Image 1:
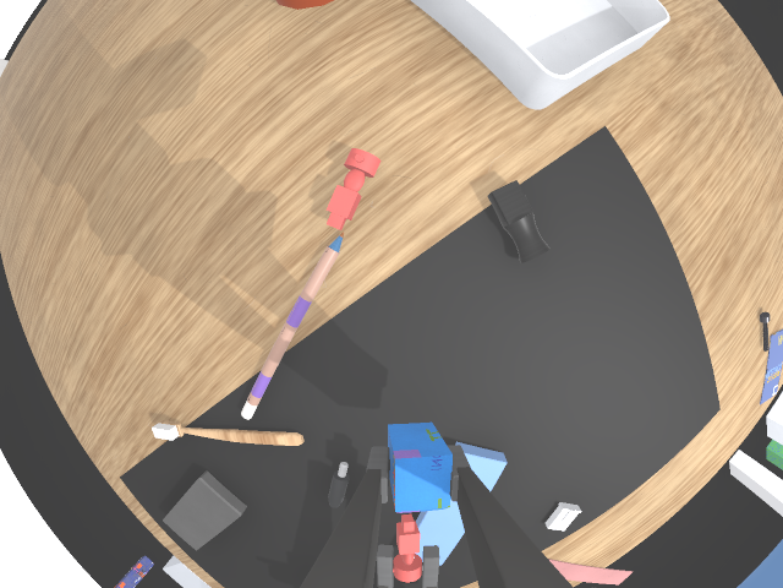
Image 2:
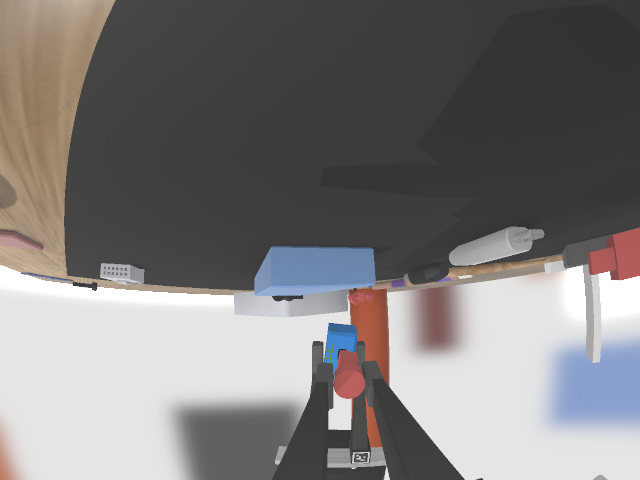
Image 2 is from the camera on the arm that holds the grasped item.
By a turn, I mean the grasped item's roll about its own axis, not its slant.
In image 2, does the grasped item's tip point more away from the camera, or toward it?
Away
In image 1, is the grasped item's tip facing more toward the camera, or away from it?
Toward
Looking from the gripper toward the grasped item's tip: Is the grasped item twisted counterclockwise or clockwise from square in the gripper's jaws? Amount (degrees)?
Clockwise, 12 degrees
